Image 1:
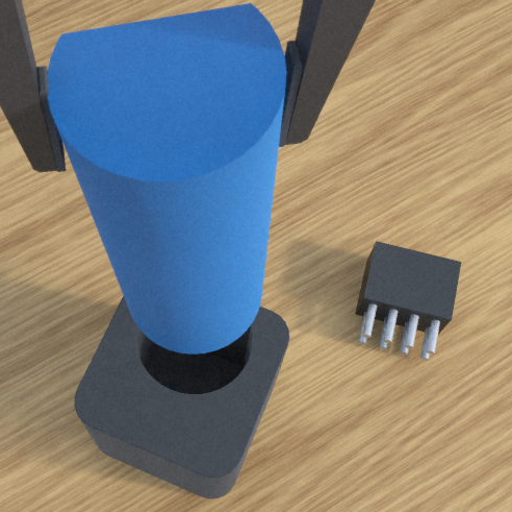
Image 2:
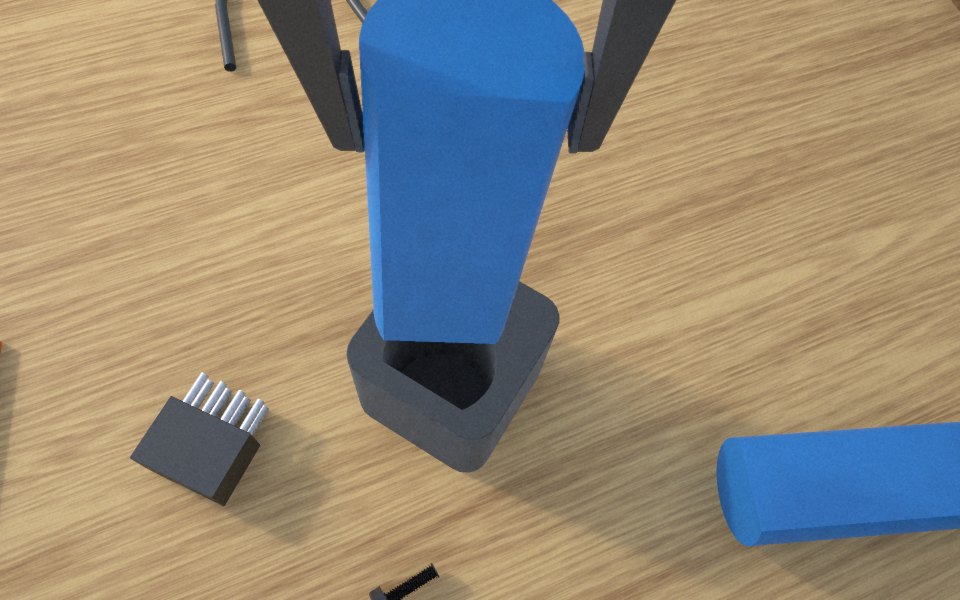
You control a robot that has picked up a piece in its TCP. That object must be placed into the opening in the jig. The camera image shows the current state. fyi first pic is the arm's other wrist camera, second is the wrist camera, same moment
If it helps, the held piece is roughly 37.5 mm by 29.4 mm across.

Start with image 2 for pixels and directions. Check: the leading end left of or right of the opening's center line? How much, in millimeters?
0 mm

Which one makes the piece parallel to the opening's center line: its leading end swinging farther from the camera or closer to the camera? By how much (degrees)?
Farther, 2°

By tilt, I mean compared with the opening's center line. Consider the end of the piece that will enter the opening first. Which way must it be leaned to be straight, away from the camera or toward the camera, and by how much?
Away from the camera, 2°

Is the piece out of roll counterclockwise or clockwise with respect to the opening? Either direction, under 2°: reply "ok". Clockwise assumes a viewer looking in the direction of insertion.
Counterclockwise

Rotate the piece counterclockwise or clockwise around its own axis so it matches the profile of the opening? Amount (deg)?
Clockwise, 32°
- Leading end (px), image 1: (194, 288)
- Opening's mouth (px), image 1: (194, 337)
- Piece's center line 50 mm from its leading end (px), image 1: (182, 205)
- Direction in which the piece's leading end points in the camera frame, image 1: [0.06, 0.32, 0.95]
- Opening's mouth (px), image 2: (440, 359)
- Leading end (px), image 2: (440, 307)
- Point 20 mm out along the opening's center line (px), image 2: (440, 336)
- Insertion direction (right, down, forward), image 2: [-0.06, 0.43, 0.90]
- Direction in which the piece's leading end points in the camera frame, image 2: [-0.10, 0.46, 0.88]
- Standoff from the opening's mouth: 41 mm
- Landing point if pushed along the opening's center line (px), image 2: (439, 359)
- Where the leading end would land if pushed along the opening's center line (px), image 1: (194, 337)

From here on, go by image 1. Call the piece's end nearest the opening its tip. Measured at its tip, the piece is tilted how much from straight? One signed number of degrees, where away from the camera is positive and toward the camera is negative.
+3°

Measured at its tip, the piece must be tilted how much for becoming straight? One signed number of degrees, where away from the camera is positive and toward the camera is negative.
-3°
